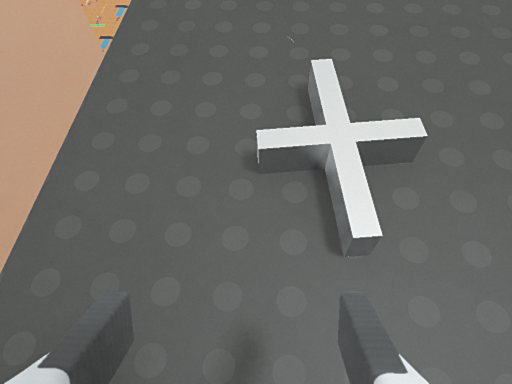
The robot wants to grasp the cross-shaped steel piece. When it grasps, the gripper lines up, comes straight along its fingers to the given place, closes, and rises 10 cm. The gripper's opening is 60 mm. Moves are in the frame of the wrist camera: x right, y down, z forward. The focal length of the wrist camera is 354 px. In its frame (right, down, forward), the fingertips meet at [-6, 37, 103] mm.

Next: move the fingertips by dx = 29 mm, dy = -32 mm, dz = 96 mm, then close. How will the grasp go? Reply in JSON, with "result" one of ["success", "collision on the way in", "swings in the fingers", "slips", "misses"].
{"result": "collision on the way in"}

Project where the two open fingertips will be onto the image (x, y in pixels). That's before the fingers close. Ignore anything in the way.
[242, 200] and [349, 200]

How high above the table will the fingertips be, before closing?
16 mm

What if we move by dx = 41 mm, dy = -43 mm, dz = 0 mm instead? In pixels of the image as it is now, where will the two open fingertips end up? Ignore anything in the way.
[270, 169] and [479, 168]

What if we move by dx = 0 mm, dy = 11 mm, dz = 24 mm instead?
[155, 324] and [322, 326]
